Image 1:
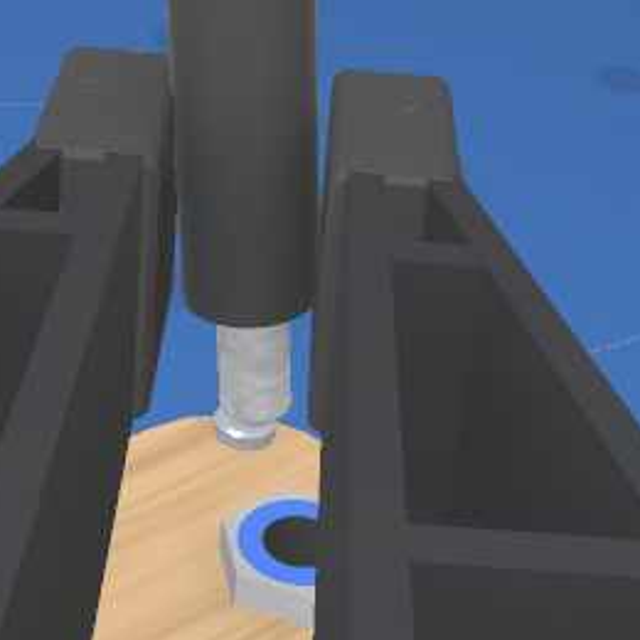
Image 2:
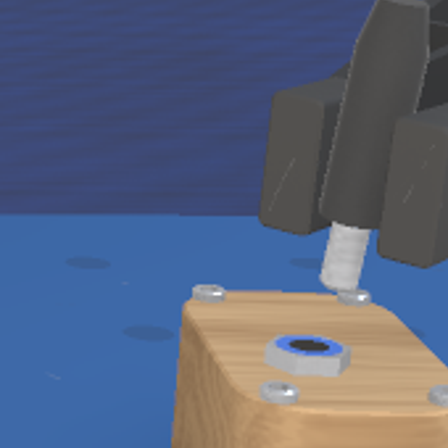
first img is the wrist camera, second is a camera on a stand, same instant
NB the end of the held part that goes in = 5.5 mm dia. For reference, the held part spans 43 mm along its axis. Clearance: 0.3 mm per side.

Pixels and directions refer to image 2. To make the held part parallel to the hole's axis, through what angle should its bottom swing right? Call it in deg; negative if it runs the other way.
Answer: 6
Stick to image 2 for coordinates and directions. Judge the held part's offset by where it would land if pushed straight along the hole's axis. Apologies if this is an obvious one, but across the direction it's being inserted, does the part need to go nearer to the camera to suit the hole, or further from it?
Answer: further
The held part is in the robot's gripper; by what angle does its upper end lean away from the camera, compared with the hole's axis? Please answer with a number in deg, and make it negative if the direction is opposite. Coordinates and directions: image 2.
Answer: -4
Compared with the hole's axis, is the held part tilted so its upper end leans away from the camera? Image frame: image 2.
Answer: No
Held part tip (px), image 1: [256, 411]
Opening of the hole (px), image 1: [300, 541]
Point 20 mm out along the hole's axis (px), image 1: [331, 333]
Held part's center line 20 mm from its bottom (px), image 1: [248, 184]
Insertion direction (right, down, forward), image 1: [-0.14, 0.88, 0.46]
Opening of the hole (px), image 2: [308, 345]
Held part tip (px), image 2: [337, 287]
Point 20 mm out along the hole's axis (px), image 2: [322, 217]
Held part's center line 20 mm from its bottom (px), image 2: [367, 158]
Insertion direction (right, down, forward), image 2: [-0.05, 0.96, 0.27]
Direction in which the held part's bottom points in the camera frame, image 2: [-0.14, 0.92, 0.36]
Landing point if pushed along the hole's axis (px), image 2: [330, 356]
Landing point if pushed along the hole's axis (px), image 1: [242, 518]
